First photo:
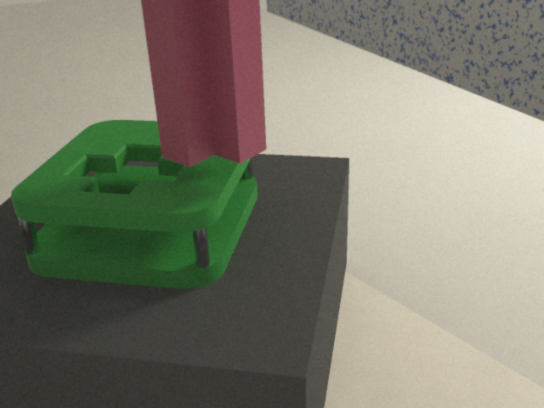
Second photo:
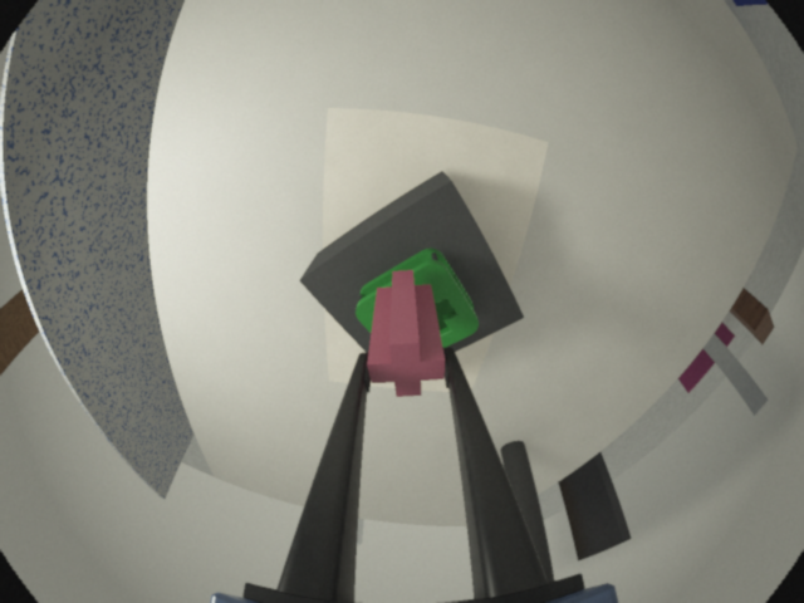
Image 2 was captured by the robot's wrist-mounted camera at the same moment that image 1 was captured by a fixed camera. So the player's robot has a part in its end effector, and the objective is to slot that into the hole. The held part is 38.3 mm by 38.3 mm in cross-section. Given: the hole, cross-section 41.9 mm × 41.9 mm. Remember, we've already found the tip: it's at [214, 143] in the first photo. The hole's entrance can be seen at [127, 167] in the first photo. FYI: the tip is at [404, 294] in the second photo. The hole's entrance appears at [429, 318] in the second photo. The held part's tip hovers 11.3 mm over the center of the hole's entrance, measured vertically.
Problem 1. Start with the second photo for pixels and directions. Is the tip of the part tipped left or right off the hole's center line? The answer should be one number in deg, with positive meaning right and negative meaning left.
-1

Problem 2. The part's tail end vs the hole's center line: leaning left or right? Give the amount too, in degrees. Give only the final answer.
right, 1°

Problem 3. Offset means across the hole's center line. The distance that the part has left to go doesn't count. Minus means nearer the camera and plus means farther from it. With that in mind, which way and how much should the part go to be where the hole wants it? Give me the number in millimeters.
+30.7 mm

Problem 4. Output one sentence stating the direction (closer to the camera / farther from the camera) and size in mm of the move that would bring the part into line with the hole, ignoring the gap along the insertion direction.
Move it 30.7 mm farther from the camera.
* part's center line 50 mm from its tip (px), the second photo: [405, 338]
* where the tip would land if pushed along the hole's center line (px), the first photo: [216, 171]
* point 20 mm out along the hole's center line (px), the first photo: [119, 117]

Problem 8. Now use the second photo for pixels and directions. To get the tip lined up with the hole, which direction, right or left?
right

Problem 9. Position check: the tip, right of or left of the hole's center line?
left

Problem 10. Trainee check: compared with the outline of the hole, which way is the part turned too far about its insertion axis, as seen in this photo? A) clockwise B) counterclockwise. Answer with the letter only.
A
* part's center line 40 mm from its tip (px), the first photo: [204, 34]

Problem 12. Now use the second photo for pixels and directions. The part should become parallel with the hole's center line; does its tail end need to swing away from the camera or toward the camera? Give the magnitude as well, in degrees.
away, 1°

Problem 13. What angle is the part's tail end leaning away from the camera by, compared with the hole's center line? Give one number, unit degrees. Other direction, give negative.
-1
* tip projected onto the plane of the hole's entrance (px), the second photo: [404, 286]
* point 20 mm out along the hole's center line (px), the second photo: [430, 334]
